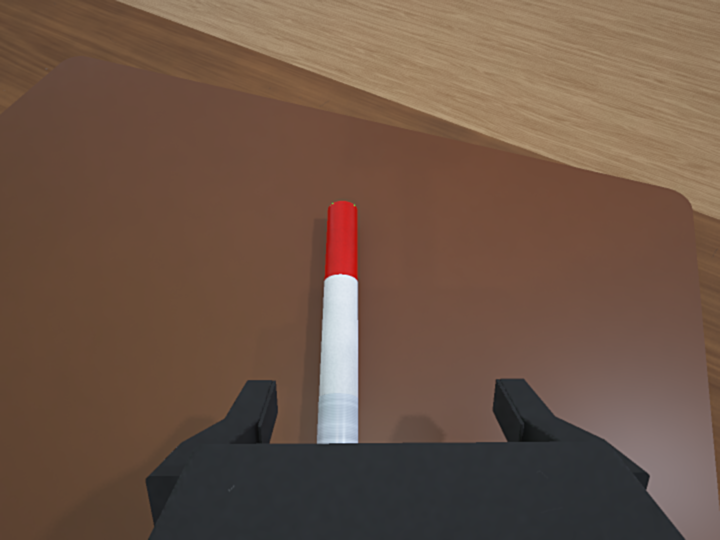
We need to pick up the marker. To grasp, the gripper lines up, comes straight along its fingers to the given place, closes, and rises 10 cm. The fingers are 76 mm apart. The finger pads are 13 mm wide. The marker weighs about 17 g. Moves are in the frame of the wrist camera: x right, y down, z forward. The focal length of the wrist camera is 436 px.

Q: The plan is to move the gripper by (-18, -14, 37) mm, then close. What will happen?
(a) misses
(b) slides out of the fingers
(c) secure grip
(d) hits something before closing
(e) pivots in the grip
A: c

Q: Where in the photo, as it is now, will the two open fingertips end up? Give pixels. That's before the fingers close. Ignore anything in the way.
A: (252, 339) and (426, 338)

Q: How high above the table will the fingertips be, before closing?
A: 12 mm

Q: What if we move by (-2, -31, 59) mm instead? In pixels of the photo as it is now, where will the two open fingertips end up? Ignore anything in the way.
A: (296, 297) and (452, 296)

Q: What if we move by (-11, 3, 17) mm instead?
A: (256, 392) and (452, 391)

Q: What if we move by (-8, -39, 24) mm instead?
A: (268, 281) and (455, 280)

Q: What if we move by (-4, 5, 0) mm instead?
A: (265, 411) and (482, 409)

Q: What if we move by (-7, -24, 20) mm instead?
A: (269, 321) and (461, 320)

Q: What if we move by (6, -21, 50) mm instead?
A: (309, 320) and (472, 319)

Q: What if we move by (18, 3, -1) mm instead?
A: (327, 406) and (545, 405)
